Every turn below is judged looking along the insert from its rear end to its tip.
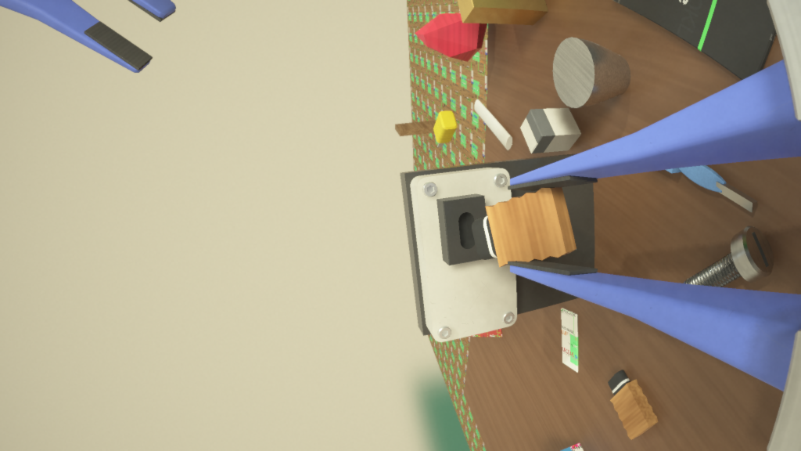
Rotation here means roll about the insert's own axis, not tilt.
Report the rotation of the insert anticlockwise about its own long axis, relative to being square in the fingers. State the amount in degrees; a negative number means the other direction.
7

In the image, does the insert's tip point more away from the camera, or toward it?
away

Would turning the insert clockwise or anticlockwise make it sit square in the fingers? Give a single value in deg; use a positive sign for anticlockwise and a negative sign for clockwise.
-7
